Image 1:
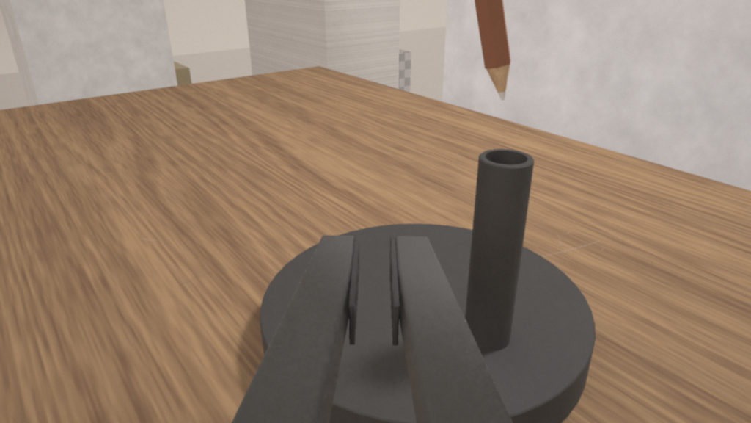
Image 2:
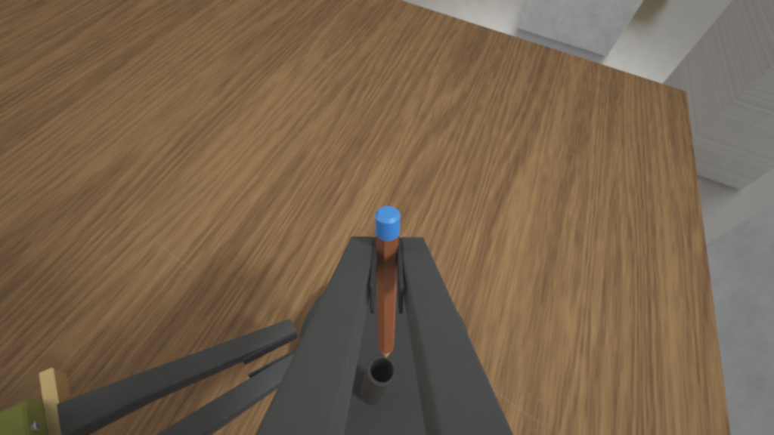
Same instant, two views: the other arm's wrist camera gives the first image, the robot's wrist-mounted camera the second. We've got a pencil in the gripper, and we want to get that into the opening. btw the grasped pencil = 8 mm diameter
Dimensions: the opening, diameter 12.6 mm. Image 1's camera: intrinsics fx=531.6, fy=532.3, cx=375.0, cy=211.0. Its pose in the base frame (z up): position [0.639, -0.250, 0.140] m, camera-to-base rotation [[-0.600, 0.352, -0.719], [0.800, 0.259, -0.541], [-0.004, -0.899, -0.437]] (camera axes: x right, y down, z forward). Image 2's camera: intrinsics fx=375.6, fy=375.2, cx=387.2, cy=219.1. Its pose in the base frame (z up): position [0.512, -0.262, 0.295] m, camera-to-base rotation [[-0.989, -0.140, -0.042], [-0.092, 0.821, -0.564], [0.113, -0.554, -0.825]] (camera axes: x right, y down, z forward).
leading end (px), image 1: (502,99)
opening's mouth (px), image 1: (506,157)
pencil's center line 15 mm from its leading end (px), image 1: (495,47)
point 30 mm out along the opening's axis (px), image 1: (517,54)
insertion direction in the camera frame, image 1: [0.00, 0.90, 0.44]
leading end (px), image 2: (386,356)
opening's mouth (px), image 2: (382,370)
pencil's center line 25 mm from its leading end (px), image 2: (386,331)
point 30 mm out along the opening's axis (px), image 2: (388,355)
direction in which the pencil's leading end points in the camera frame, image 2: [-0.01, 0.72, 0.70]
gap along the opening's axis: 17.0 mm
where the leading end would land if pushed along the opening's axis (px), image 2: (382,364)
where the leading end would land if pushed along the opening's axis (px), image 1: (497,155)

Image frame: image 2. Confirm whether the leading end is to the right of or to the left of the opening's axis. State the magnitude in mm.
0.2 mm right

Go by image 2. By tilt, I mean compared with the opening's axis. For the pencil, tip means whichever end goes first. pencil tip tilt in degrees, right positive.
6

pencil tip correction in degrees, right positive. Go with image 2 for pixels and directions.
-6

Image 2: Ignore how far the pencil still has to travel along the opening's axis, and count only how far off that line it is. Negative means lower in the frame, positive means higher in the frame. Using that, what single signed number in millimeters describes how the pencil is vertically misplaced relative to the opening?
+2.9 mm

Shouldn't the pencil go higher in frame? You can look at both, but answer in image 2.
No

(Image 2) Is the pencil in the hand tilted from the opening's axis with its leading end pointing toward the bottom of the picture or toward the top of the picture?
down

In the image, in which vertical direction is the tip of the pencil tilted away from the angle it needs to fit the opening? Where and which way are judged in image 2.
Down
